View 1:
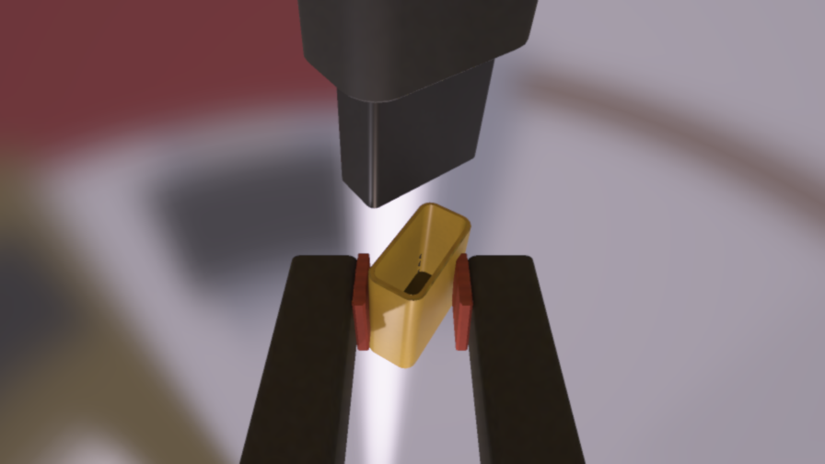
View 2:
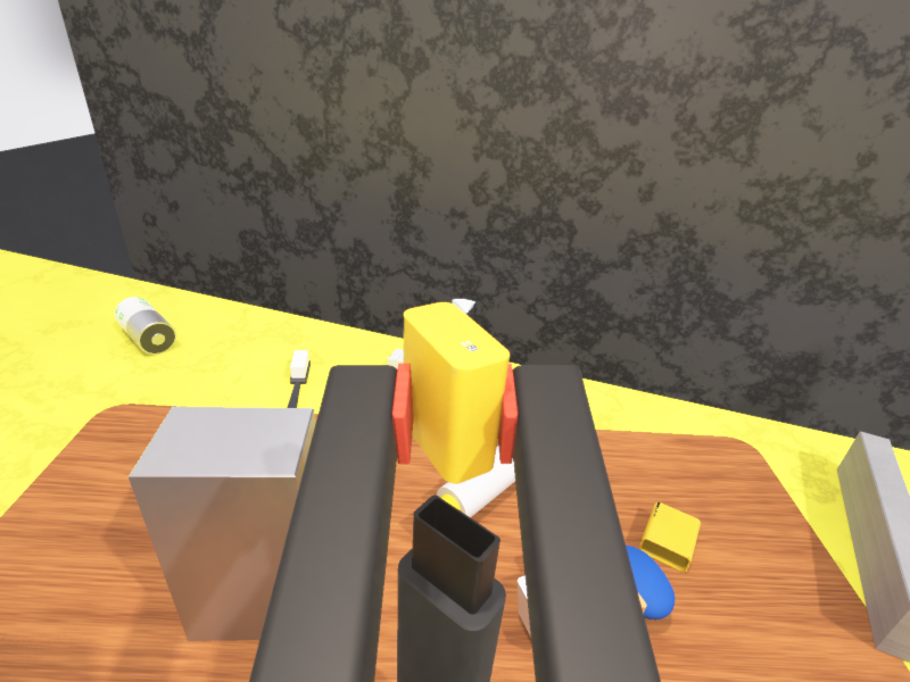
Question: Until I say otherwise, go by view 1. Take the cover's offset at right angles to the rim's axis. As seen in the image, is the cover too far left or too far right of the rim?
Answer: Too far right

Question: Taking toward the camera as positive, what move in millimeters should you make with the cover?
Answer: 3.3 mm
